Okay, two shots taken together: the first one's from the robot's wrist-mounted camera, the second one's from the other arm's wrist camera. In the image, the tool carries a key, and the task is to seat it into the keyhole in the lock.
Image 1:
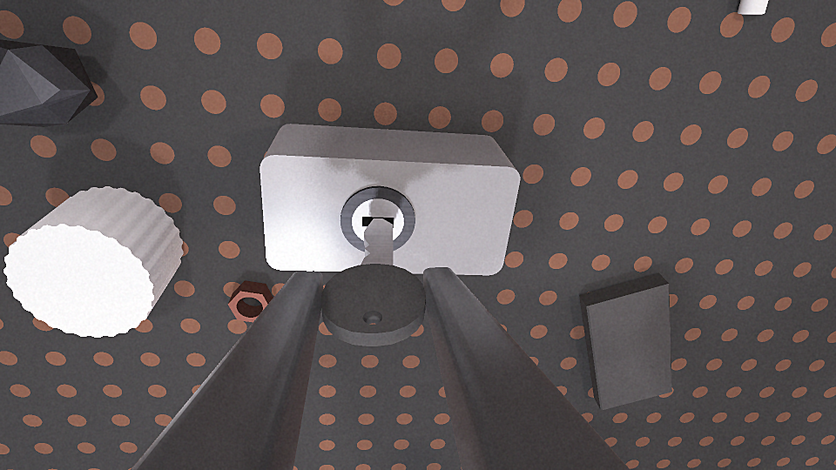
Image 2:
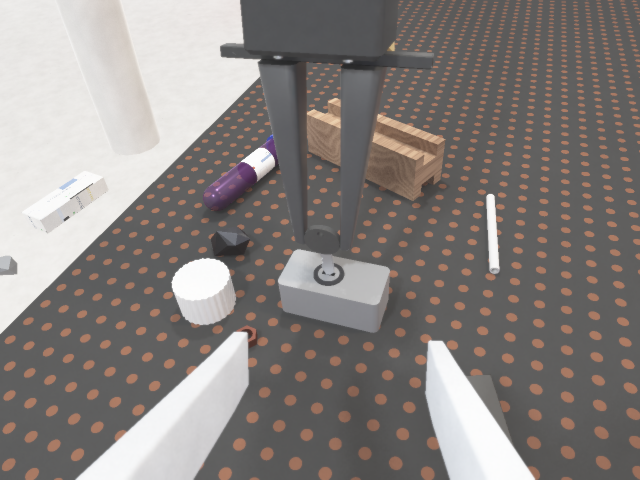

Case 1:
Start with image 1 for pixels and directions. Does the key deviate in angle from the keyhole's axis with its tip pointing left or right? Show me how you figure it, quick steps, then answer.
Tip at [378, 222]
30 mm back along its center line: [374, 295]
If it were straight, that would be at [380, 285]
The difference has a component of 6.7 px left
At about 4.54 px/mm, that's 6.7 / 4.54 = 1.5 mm
Its tail end leans asin(1.5 / 30) = 3° that way, so its tip points right
=> right
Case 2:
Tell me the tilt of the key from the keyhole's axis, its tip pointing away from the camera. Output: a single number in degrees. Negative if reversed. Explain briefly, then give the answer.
If it were straight, the key would be seen about 27° from end-on
It's seen about 33° from end-on
Its tail end leans 33 - 27 = 6° farther from the camera, so its tip points closer to the camera
=> -6
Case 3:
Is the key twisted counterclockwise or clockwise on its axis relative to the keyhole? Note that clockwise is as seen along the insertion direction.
counterclockwise
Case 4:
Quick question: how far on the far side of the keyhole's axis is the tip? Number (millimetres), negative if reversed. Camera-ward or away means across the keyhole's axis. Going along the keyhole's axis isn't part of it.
0.0
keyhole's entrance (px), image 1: [378, 222]
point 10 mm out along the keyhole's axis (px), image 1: [378, 240]
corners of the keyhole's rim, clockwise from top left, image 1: [362, 216], [394, 217], [393, 227], [361, 226]
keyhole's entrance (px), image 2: [328, 273]
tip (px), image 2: [328, 273]
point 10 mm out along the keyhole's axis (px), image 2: [327, 262]
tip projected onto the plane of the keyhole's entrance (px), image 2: [328, 273]
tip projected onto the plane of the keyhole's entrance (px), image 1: [378, 222]
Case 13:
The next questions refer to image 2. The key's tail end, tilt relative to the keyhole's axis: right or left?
left
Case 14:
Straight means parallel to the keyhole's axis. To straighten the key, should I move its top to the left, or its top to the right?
Top to the right
